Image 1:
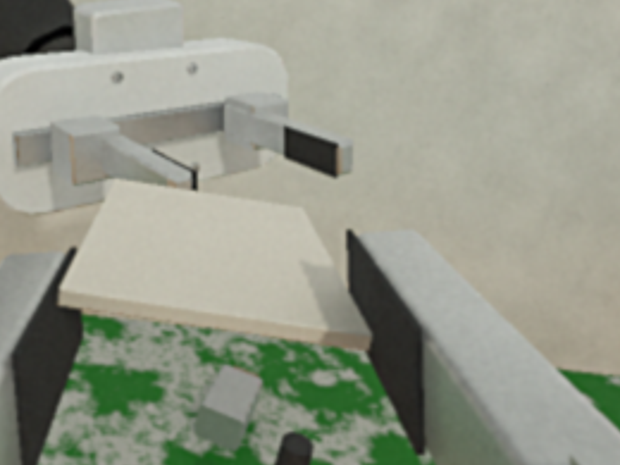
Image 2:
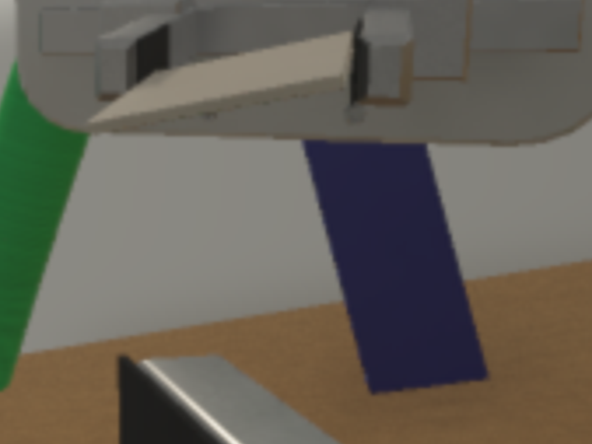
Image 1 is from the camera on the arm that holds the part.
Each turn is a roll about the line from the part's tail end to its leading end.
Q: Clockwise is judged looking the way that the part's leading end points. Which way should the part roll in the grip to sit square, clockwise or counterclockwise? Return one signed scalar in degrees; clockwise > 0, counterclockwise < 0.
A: -13
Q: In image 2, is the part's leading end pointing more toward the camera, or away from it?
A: Toward
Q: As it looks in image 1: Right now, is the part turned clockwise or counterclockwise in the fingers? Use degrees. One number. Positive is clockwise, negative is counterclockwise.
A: 13
